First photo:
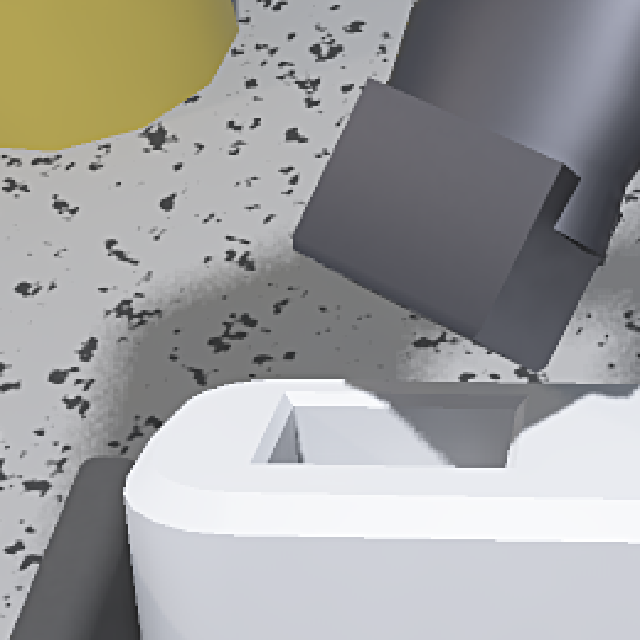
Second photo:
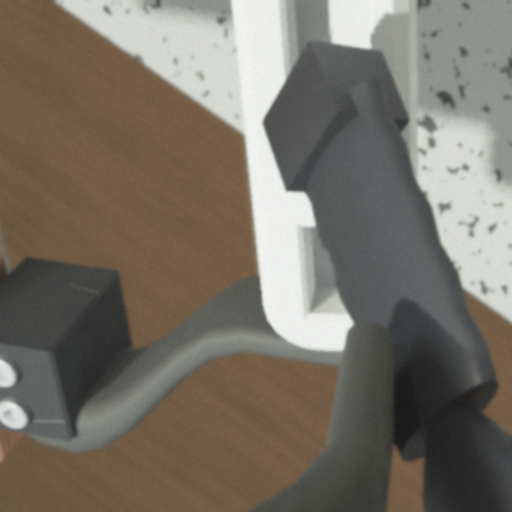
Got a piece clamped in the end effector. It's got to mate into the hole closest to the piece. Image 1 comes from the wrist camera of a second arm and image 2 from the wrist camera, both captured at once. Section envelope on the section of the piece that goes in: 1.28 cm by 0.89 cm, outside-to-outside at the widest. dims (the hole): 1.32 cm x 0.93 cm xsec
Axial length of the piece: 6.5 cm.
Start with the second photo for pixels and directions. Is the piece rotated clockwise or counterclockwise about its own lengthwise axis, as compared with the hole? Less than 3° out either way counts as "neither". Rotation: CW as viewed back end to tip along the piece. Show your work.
Across its tip, its midline runs from (285, 79) to (352, 88)
Matched to the hole, that would run from (281, 92) to (356, 75)
So it's rolled about 27° clockwise
Answer: clockwise
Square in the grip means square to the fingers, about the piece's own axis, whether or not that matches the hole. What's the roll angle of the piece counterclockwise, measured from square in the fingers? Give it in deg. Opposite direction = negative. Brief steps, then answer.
Across its tip, its midline runs from (285, 79) to (352, 88)
Square in the fingers, that would run from (282, 94) to (356, 73)
So it's rolled about 33° clockwise
Answer: -33
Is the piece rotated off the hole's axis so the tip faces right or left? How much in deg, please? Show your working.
Tip at (319, 84)
50 mm back along its center line: (476, 496)
If it were straight, that would be at (239, 359)
The difference has a component of 286.2 px right
At about 11.79 px/mm, that's 286.2 / 11.79 = 24.3 mm
Its back end leans asin(24.3 / 50) = 29° that way, so its tip points left
Answer: left, 29°
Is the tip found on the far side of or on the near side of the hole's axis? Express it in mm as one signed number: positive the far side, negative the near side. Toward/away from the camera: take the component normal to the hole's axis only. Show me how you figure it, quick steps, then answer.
The second photo: tip at (319, 84), hole at (328, 44)
The first photo: tip at (416, 312), hole at (394, 428)
Let g be the gap along the axis, d the offset away from the second photo's camera, and s the offset to the right in the second photo
s ≈ 0.3 mm
In the second photo it looks 4.2 mm out along the axis: 0.4 g + 0.92 d = 4.2
In the first photo it looks 6.2 mm out along the axis: 0.92 g - 0.17 d + 0.34 s = 6.2
Solving: g = 6.9 mm, d = 1.6 mm
Answer: 1.6
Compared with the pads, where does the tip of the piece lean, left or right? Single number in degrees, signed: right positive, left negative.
-21
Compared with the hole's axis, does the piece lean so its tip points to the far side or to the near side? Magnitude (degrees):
near side, 20°
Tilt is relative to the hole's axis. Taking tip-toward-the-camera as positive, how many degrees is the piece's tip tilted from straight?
20 degrees
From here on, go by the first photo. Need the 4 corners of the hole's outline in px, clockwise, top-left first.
(292, 395), (516, 399), (504, 463), (263, 459)
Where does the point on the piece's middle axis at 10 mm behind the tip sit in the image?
(497, 146)
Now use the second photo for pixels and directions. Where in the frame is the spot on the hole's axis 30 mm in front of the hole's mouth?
(290, 172)
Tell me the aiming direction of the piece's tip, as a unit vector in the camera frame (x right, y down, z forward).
[-0.33, -0.86, 0.39]
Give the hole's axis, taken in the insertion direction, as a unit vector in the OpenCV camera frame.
[0.03, -0.62, 0.79]
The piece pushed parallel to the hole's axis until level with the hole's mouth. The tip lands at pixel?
(326, 58)
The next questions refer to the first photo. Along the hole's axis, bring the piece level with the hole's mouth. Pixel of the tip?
(421, 430)
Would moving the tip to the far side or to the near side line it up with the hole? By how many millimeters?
far side, 0.5 mm
